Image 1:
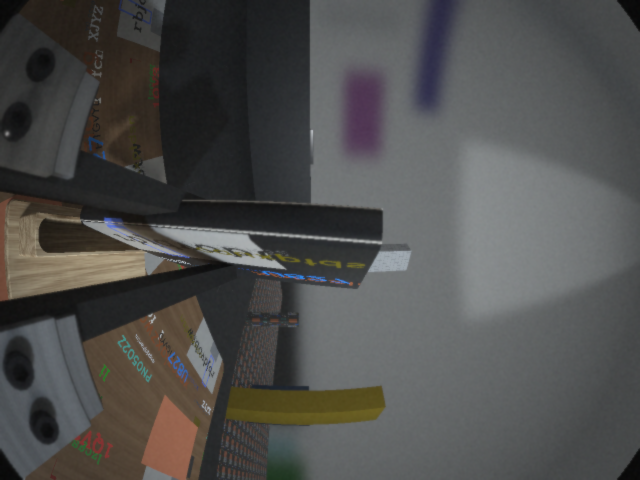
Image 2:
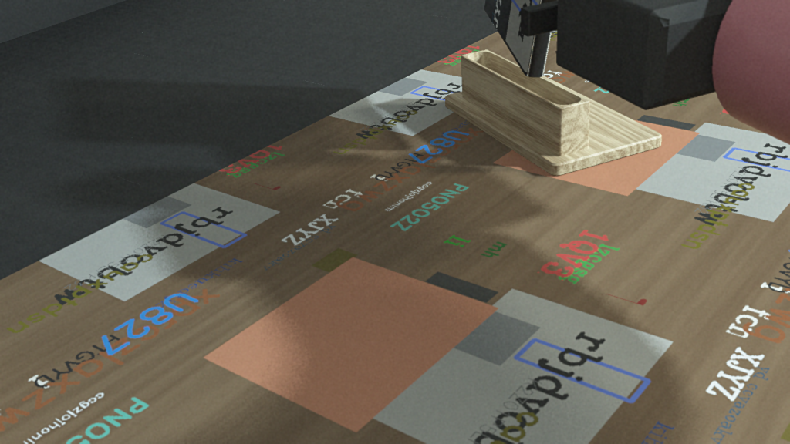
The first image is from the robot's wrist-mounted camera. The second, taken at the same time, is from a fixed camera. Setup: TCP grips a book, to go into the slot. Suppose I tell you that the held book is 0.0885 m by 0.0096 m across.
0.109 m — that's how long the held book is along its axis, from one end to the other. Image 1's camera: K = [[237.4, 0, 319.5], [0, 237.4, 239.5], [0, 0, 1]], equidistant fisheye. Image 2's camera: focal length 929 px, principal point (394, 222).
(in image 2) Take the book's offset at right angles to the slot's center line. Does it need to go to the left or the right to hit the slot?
right
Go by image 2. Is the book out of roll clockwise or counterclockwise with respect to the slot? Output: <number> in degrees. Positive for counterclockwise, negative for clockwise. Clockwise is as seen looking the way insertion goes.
-16
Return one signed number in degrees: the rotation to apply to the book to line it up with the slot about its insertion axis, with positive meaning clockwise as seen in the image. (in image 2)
-16
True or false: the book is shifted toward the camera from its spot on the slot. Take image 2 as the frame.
False
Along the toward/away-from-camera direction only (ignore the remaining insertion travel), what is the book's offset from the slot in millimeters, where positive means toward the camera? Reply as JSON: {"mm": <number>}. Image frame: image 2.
{"mm": -12}
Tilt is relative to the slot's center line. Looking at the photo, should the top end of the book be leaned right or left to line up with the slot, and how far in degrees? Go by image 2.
Left, 9°
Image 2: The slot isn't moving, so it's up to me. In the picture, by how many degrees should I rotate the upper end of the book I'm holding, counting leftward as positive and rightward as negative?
9°
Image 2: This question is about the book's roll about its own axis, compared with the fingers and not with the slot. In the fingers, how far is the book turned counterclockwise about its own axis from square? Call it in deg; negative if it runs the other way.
-17
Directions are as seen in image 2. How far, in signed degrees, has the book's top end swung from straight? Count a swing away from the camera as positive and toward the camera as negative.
-5°
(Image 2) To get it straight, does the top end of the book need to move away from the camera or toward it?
Away
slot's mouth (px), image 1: (112, 237)
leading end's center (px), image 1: (146, 242)
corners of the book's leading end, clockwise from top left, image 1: (86, 200), (192, 254), (189, 268), (78, 222)
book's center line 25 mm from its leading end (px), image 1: (179, 247)
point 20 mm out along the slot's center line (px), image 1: (138, 236)
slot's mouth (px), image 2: (520, 76)
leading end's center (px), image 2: (511, 39)
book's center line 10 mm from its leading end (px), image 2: (514, 21)
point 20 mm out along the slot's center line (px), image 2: (520, 37)
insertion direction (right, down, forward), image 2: [0.07, 0.88, 0.47]
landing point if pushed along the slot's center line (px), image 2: (512, 68)
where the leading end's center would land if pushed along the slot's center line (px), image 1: (128, 242)
